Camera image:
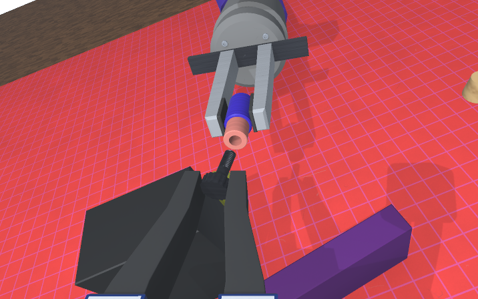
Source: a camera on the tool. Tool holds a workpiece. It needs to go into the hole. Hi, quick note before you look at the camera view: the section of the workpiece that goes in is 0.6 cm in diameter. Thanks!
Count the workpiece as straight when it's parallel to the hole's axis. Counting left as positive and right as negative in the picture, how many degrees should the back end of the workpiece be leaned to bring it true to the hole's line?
-9.7°

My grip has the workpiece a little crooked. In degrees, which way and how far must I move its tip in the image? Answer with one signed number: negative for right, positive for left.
9.7°

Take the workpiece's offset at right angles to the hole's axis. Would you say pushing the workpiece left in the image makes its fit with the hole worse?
Yes

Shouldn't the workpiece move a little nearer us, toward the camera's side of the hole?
Yes

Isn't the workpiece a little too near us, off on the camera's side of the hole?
No

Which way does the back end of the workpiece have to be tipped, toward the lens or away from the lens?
Toward the lens

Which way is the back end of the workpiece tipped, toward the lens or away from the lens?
Away from the lens
